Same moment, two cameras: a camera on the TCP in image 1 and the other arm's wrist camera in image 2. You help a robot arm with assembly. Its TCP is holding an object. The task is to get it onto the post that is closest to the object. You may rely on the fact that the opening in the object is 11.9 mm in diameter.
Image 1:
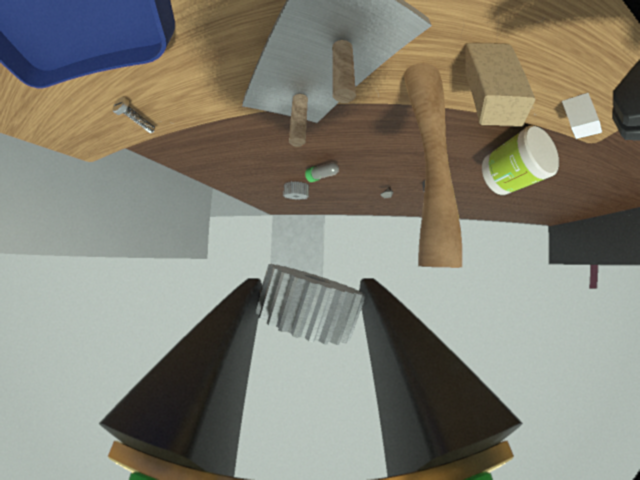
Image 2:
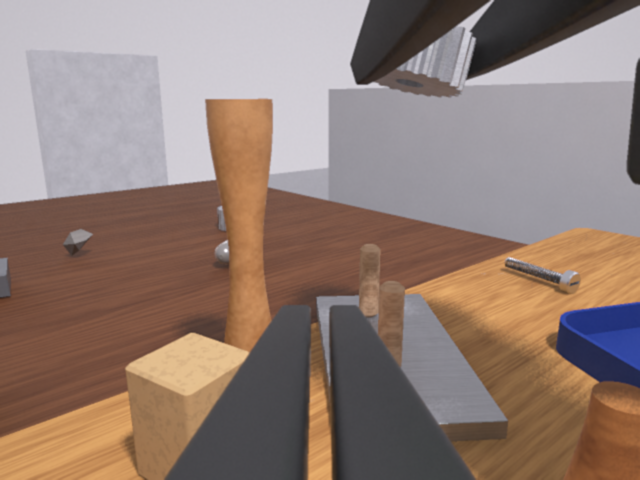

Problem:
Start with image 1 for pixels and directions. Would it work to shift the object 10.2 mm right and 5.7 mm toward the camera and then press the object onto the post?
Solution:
No. Tilt the object's rear end 15 deg right, pivoting on its leading end. Then make that move, and push it straight on.
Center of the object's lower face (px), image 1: (317, 279)
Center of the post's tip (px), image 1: (344, 99)
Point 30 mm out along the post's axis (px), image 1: (344, 154)
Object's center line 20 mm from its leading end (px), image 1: (303, 322)
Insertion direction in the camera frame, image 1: [0.04, -1.00, 0.04]
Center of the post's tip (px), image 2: (392, 283)
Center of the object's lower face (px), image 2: (409, 83)
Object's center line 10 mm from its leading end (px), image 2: (415, 58)
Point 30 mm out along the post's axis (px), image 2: (394, 215)
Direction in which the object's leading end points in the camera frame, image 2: [-0.22, 0.97, 0.13]
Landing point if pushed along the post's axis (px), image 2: (401, 275)
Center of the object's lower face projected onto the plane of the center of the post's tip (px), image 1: (322, 105)
